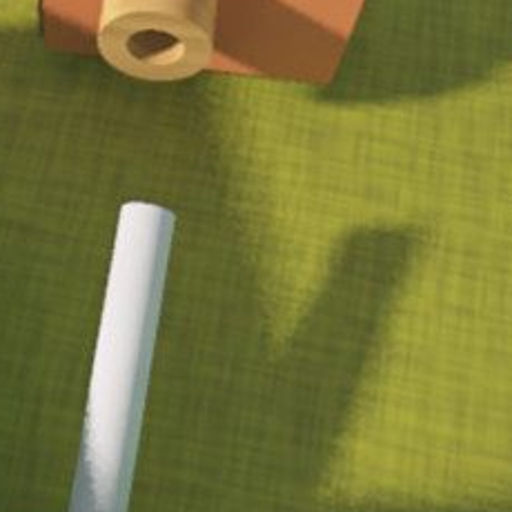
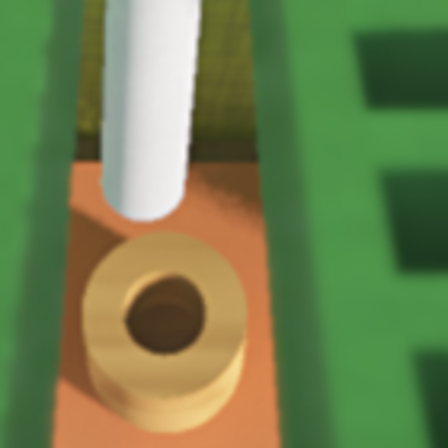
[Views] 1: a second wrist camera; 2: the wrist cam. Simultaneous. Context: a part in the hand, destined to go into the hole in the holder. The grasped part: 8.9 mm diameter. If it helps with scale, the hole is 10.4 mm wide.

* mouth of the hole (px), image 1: (154, 47)
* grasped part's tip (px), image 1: (148, 212)
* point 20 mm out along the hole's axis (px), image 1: (142, 143)
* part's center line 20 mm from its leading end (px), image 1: (128, 329)
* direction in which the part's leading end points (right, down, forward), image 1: [0.17, -0.95, 0.27]
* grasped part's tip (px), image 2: (142, 183)
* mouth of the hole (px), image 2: (164, 312)
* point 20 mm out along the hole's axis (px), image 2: (164, 255)
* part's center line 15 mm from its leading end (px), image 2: (147, 99)
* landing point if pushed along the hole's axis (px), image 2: (145, 280)
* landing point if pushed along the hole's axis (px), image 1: (166, 62)
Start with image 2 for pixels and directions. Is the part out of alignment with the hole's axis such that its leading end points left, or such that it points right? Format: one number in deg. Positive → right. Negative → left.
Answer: -3
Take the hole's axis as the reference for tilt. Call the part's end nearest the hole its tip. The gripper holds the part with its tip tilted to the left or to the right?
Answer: The tip is tilted to the left.
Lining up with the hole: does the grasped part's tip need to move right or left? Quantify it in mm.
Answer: right, 2 mm
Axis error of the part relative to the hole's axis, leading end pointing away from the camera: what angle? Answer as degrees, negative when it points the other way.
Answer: -11
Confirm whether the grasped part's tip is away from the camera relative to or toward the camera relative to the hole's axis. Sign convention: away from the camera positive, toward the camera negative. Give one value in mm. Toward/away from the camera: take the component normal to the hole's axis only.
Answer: 4
